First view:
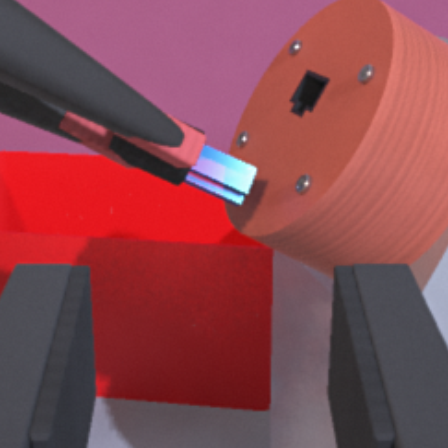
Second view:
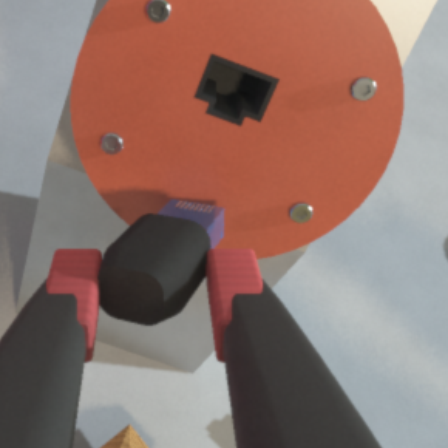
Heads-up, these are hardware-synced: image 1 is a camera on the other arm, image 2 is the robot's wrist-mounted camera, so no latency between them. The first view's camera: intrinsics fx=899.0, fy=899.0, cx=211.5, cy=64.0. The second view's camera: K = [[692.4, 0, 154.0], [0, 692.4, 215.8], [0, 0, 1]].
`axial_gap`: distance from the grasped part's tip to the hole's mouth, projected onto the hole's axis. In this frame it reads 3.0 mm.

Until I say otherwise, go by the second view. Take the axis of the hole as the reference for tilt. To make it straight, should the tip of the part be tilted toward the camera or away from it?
The tip should be tilted 2° toward the camera.
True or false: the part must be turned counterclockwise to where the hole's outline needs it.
False
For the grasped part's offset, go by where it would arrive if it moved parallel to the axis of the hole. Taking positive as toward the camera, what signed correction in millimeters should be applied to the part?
+27 mm
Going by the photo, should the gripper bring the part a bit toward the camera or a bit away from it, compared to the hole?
A bit toward the camera, 27 mm.
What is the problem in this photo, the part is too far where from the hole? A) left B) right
A
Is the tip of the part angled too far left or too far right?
Too far right
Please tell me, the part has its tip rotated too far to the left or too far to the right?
Too far to the right.
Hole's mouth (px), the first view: [309, 90]
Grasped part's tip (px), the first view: [248, 185]
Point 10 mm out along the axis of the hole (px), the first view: [277, 71]
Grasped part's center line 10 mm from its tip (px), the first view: [210, 168]
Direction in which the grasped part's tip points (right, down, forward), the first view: [0.91, 0.42, 0.04]
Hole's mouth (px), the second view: [236, 88]
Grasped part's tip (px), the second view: [197, 217]
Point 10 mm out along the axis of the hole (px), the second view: [237, 102]
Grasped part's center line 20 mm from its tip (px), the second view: [162, 258]
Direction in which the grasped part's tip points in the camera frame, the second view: [0.38, -0.38, 0.84]
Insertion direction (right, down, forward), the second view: [0.08, -0.42, 0.90]
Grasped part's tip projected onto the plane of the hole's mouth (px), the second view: [198, 211]
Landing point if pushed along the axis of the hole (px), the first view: [257, 190]
